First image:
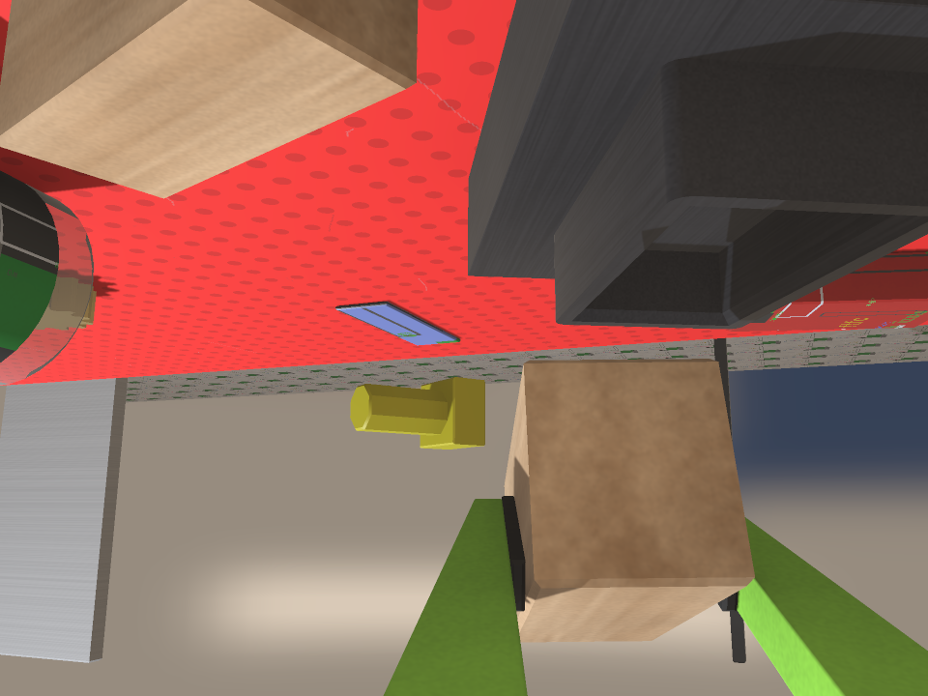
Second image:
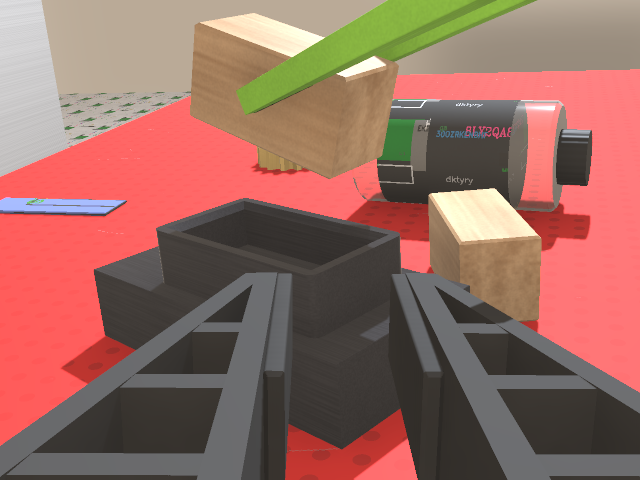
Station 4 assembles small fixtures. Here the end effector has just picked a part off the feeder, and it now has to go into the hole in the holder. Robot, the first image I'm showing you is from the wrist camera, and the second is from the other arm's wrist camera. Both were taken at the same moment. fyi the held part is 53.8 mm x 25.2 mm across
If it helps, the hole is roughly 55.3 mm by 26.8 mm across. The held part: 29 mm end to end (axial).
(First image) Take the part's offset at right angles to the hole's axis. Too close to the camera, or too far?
Too far.
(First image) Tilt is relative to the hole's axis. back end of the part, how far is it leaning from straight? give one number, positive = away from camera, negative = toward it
-14.6°
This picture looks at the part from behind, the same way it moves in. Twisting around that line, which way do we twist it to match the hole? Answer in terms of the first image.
Clockwise.
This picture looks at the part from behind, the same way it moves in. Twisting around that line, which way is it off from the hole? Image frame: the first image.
Counterclockwise.
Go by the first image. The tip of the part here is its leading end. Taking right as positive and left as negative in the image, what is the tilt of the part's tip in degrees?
-4.3°
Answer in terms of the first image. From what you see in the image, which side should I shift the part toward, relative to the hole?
The right
